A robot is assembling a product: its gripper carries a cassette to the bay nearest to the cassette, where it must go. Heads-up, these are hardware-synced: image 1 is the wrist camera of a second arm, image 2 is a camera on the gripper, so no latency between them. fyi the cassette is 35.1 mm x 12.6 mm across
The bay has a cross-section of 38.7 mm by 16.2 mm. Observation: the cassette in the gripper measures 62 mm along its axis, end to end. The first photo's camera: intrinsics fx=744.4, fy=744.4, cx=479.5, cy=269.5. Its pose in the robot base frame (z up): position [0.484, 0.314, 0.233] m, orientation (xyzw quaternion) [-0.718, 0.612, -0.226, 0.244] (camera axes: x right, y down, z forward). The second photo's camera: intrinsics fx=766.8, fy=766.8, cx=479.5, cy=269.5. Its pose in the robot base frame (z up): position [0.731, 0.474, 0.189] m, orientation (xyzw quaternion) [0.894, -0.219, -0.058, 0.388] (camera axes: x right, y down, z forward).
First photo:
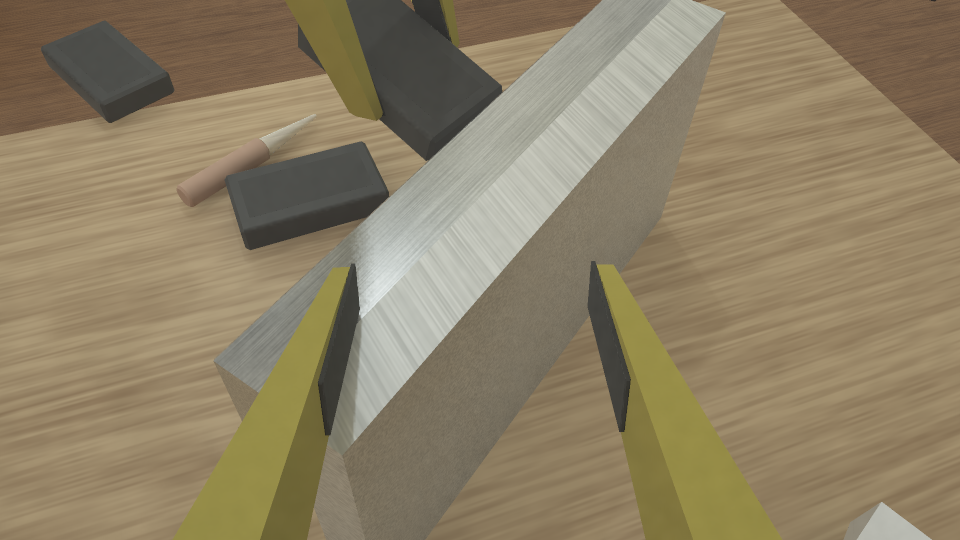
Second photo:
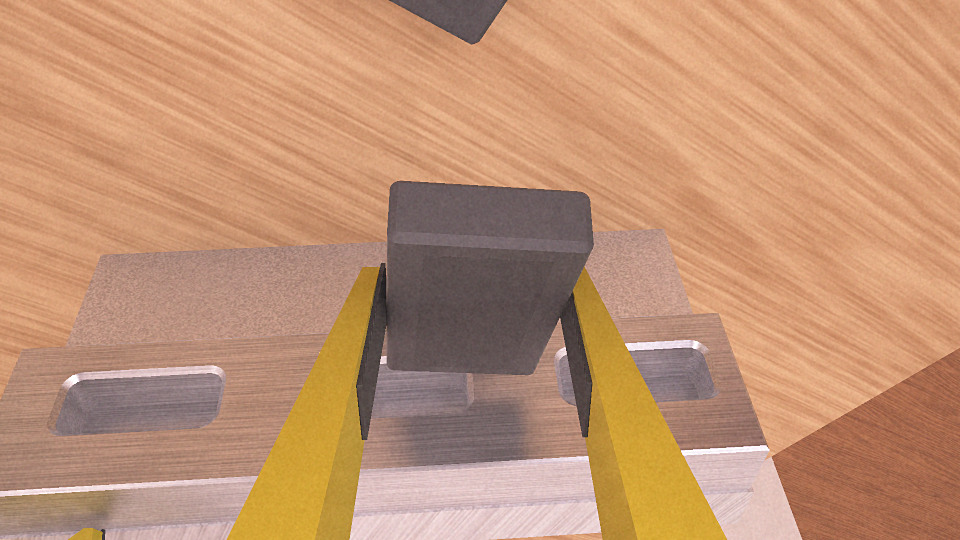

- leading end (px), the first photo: (467, 125)
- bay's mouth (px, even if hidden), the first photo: (472, 178)
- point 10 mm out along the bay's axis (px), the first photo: (446, 164)
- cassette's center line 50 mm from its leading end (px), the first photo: (358, 30)
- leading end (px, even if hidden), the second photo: (461, 350)
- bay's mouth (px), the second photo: (391, 385)
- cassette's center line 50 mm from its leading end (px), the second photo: (484, 246)
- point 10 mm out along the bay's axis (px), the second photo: (387, 361)
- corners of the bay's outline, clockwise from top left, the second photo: (316, 364), (465, 356), (469, 408), (311, 417)
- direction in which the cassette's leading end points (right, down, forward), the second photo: [-0.11, 0.47, 0.87]
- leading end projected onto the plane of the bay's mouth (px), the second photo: (462, 385)
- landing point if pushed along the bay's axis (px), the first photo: (504, 143)

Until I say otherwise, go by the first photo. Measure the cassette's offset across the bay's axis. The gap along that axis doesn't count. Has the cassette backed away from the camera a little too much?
Yes

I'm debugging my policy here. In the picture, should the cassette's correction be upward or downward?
Downward

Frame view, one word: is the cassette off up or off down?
up

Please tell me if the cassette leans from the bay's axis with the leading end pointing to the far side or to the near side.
far side

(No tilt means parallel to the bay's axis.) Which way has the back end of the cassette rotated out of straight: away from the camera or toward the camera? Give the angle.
Toward the camera, 8°

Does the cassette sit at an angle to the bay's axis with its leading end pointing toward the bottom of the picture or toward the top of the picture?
down

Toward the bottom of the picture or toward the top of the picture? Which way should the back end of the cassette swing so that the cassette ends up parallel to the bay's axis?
down

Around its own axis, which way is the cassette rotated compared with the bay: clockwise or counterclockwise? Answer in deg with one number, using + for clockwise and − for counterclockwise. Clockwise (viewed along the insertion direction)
3

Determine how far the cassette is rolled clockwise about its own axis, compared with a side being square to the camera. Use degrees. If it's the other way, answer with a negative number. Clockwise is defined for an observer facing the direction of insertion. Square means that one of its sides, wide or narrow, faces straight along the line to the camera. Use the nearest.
-36
